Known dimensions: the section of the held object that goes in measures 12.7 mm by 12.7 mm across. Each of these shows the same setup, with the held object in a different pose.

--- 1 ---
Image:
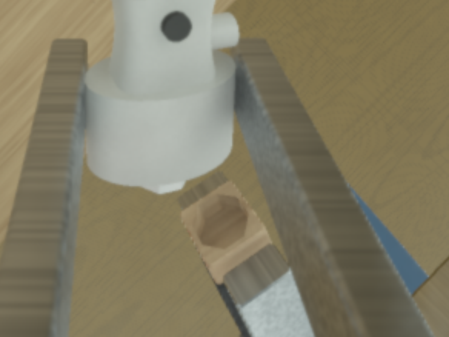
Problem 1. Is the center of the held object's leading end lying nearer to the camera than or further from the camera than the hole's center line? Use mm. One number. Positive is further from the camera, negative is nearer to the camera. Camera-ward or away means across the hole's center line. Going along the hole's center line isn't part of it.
-3.6

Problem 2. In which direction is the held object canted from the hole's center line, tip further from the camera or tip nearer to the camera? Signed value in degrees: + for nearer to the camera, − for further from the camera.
+2

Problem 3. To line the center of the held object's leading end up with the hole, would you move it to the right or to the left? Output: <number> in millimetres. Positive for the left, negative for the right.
-7.8

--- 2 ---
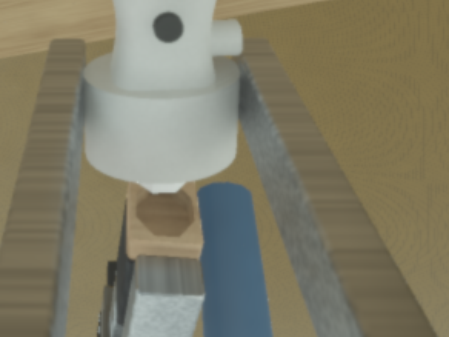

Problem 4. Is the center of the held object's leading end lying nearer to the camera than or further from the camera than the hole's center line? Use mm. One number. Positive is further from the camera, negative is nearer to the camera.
-0.9

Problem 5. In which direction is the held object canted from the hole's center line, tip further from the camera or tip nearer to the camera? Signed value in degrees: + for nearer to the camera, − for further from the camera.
+11

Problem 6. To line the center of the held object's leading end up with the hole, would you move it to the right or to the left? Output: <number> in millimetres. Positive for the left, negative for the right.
-2.5

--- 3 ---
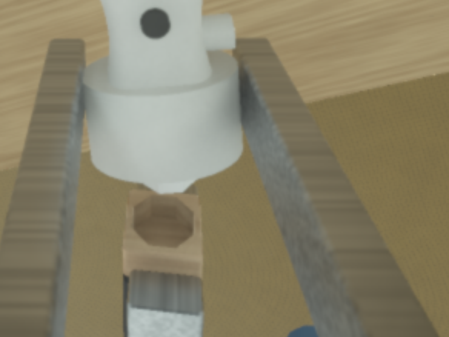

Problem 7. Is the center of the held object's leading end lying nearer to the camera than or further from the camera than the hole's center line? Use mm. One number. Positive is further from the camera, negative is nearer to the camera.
+3.8

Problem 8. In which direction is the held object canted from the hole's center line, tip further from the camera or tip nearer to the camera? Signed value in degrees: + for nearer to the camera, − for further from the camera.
+2

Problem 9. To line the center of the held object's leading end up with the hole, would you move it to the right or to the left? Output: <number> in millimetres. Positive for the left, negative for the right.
+1.0

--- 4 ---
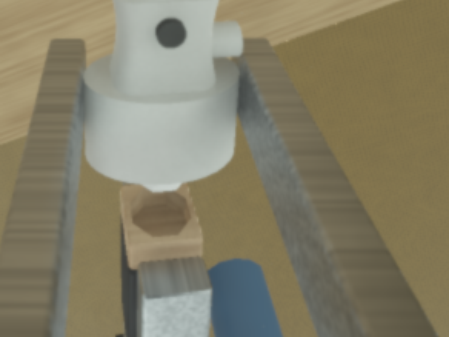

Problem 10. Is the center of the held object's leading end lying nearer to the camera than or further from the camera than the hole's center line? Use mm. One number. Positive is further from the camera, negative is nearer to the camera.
-0.1

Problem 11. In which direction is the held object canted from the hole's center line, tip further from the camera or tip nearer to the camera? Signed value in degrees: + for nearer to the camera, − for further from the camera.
0

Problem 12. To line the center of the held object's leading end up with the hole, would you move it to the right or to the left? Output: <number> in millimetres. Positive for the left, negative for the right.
-0.3

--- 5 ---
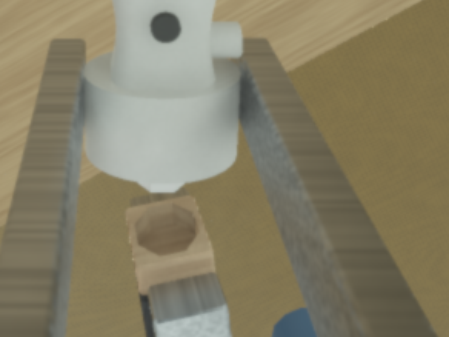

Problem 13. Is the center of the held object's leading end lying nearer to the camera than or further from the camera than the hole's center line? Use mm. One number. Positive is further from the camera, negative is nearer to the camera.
+4.1

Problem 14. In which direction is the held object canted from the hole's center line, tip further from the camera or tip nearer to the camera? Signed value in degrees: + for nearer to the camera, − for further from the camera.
-3

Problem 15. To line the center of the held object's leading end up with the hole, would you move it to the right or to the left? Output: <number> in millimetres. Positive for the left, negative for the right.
+0.5

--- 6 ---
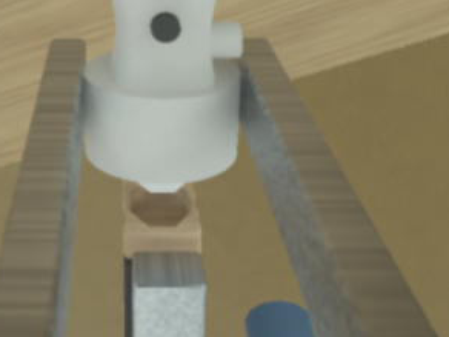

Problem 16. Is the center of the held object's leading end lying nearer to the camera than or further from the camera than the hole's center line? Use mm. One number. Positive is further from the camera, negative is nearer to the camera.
0.0

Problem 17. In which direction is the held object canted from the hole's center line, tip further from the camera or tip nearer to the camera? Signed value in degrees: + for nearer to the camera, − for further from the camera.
0

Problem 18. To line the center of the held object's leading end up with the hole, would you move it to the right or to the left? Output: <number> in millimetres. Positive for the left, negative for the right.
0.0

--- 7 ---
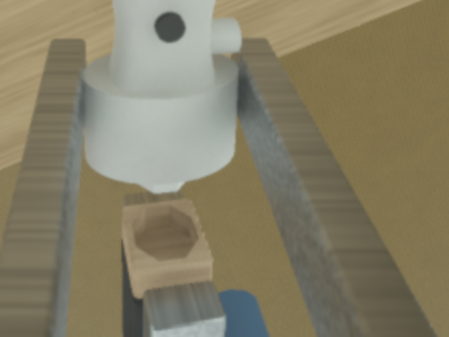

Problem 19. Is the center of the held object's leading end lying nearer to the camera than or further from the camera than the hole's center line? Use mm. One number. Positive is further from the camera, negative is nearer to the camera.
+6.9

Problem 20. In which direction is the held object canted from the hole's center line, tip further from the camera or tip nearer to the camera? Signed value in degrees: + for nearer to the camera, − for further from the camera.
0

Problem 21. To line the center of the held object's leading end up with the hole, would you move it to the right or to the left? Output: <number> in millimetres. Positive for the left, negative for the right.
-1.2

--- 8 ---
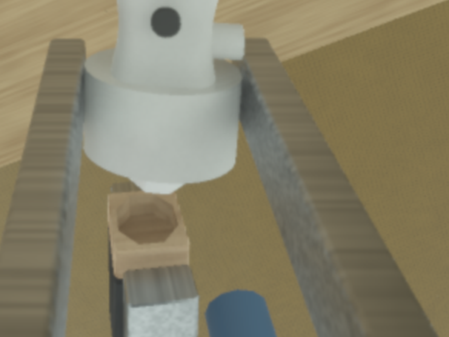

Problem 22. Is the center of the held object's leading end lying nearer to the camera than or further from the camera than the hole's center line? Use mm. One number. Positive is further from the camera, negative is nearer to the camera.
-0.3

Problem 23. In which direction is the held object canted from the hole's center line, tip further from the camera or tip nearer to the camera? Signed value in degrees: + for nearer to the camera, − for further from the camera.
+3

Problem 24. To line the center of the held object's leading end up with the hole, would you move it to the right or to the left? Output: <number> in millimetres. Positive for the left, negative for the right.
+2.4
